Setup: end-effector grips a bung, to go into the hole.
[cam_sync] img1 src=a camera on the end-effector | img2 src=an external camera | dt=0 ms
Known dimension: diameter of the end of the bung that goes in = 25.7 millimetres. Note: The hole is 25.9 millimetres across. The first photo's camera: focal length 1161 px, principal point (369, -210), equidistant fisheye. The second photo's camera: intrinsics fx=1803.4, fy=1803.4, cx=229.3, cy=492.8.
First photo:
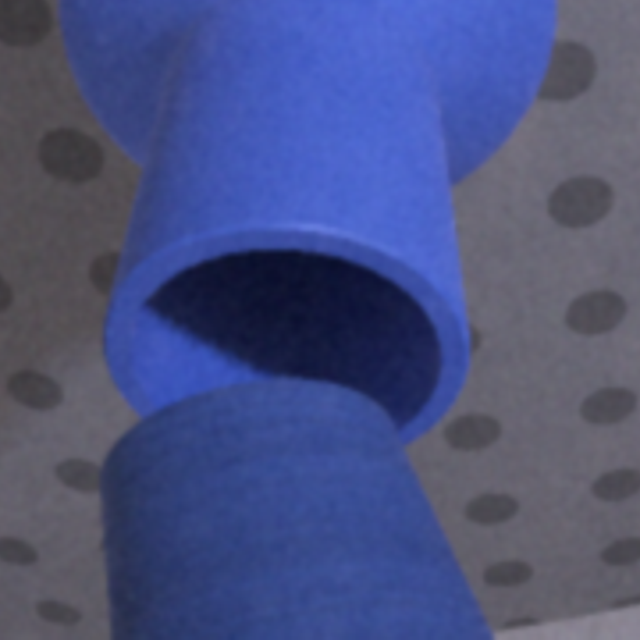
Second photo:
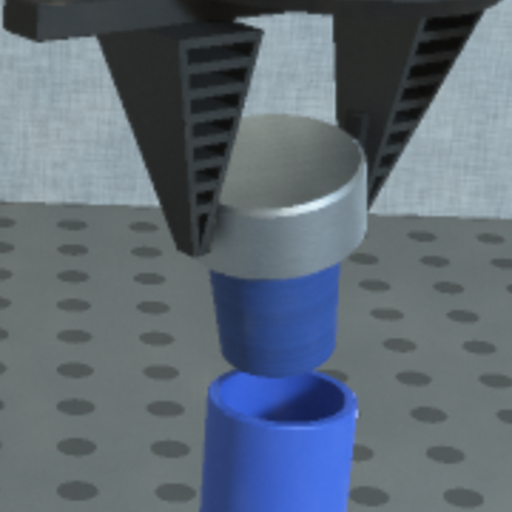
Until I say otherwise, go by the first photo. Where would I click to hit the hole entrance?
(285, 364)
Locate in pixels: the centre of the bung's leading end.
(250, 471)
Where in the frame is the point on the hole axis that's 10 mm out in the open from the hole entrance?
(280, 453)
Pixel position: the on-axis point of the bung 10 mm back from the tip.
(278, 577)
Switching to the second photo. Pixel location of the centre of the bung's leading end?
(277, 342)
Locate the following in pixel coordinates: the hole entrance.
(282, 395)
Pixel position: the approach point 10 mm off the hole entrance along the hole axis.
(286, 349)
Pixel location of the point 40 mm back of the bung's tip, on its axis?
(269, 169)
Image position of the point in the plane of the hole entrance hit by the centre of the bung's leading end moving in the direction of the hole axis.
(274, 389)
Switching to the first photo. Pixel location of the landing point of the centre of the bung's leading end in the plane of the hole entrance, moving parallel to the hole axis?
(258, 379)
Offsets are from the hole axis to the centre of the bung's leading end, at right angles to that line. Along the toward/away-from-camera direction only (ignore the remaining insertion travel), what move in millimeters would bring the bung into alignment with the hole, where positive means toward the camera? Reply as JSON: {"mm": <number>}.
{"mm": 2}
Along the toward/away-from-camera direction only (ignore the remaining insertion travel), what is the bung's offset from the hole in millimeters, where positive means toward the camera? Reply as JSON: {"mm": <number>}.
{"mm": -2}
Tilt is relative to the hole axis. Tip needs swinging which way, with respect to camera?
Away from the camera.
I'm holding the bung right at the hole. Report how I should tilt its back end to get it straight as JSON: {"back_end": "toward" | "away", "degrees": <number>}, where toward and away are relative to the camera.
{"back_end": "toward", "degrees": 4}
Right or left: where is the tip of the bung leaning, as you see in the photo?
left
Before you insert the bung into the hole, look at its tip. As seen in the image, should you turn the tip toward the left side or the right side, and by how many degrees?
The right side, 15 degrees
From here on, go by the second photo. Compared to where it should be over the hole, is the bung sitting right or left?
left
